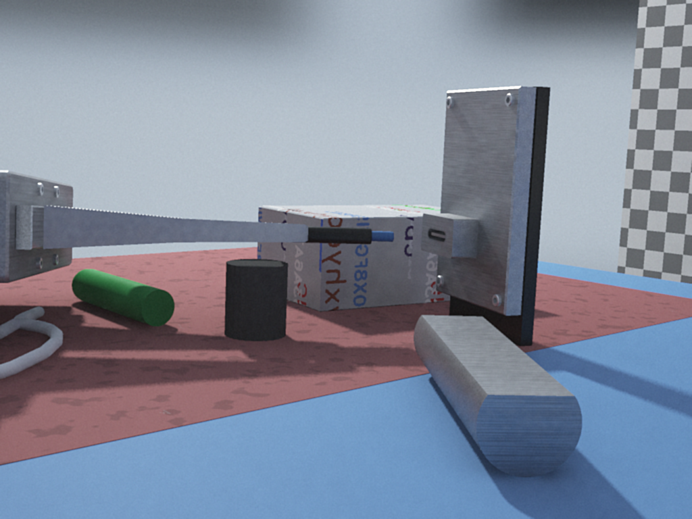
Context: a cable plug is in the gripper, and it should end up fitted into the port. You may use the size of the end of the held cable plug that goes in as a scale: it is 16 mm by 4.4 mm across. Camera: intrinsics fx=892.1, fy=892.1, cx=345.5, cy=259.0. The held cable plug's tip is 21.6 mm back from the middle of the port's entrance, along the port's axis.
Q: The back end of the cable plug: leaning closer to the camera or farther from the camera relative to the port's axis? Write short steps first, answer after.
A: If it were straight, the cable plug would be seen about 64° from end-on
It's seen about 80° from end-on
Its back end leans 80 - 64 = 16° farther from the camera, so its tip points closer to the camera
Answer: Farther
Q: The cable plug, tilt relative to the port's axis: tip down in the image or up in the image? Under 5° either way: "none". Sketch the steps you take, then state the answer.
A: Tip at [390, 236]
30 mm back along its center line: [323, 234]
If it were straight, that would be at [327, 236]
The difference has a component of 2.1 px up in the image
At about 2.31 px/mm, that's 2.1 / 2.31 = 0.9 mm
Its back end leans asin(0.9 / 30) = 2° that way, so its tip points down in the image
Answer: none
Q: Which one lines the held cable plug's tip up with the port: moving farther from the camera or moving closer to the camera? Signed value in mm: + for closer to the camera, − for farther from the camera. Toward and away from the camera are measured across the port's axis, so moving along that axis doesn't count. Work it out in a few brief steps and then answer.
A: Tip at [390, 236], port at [436, 235]
Gap along the axis ≈ 21.6 mm
Pushed straight in, it lands at [434, 236]
Its miss has a component of 2.7 px farther from the camera
Scale that way ≈ 1.07 px/mm
Offset = 2.7 / 1.07 = 2.5 mm
Answer: +2.5
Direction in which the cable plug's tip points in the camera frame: [0.99, 0.02, 0.13]
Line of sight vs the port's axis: 61°
